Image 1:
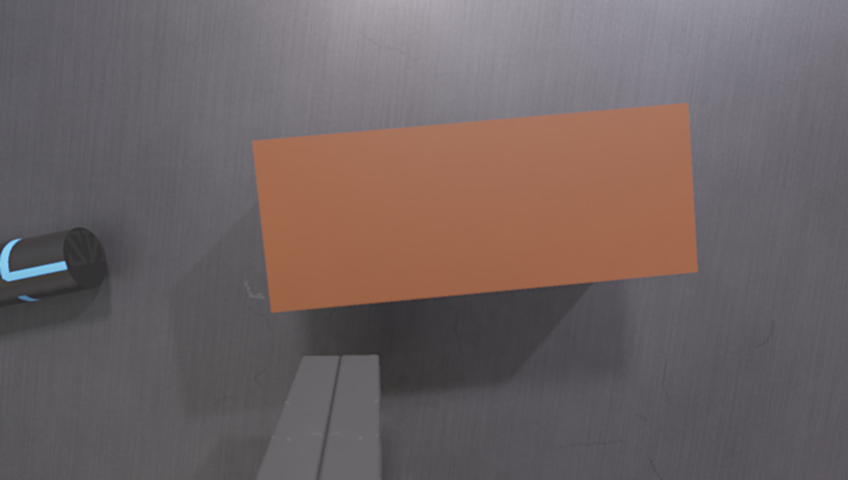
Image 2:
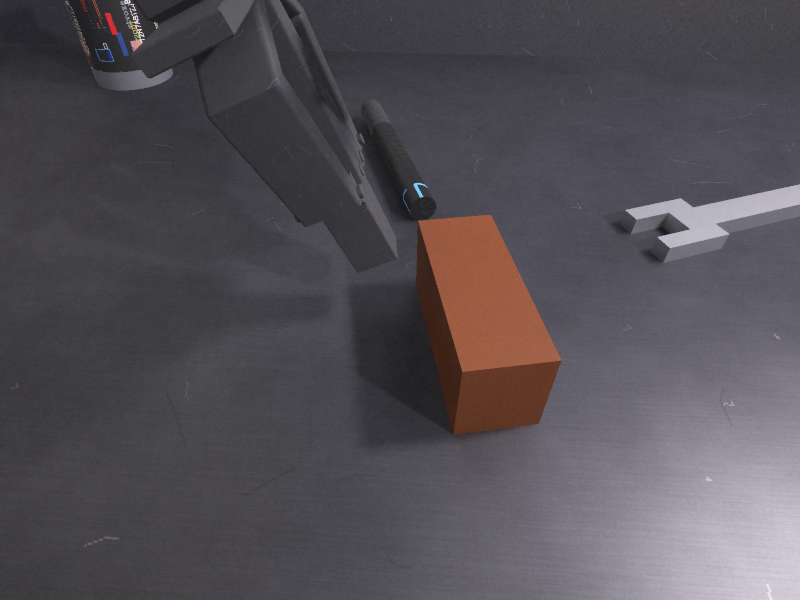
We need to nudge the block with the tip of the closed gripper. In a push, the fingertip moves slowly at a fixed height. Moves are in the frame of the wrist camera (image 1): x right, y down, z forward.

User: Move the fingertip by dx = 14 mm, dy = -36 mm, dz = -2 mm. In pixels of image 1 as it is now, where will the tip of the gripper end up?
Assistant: (409, 225)

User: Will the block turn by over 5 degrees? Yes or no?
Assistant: Yes

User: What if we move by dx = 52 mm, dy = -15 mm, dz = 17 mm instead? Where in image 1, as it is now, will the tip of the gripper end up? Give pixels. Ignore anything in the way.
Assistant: (562, 309)
